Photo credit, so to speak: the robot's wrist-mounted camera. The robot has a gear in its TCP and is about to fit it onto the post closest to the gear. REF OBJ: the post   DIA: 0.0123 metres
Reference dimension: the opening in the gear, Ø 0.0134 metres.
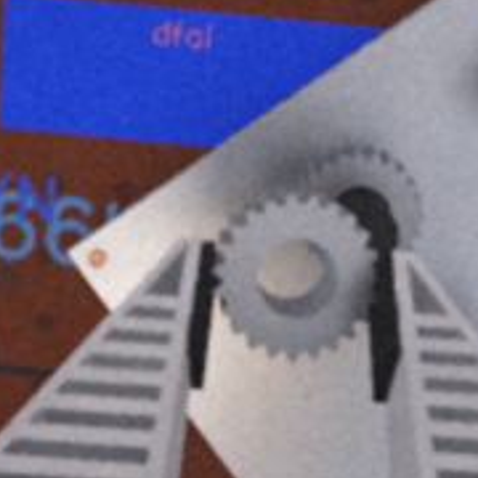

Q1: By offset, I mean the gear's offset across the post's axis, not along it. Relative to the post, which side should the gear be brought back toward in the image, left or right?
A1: Right
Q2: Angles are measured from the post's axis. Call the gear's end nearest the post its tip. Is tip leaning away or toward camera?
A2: away
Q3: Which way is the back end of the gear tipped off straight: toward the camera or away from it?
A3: The back end is tipped toward the camera.
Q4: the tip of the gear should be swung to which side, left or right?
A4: right
